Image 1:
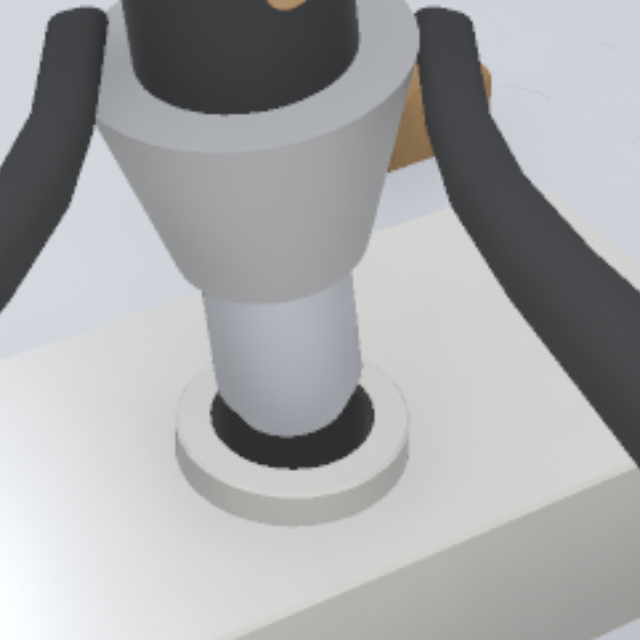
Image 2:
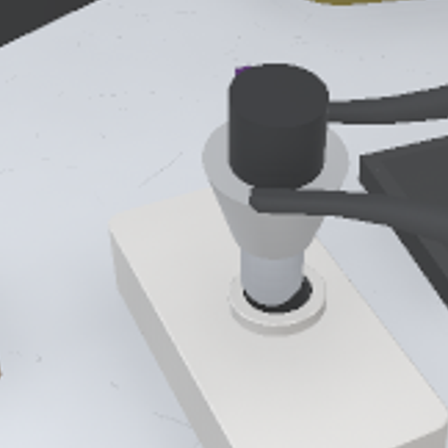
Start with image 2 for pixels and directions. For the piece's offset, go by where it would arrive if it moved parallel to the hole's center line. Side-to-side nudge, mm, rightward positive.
1.7 mm
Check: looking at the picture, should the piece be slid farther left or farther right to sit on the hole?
Farther right
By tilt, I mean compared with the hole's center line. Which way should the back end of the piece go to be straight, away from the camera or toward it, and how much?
Away from the camera, 6 degrees.
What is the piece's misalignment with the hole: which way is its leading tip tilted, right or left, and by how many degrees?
Left, 3 degrees
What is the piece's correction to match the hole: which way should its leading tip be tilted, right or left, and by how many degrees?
Right, 3 degrees
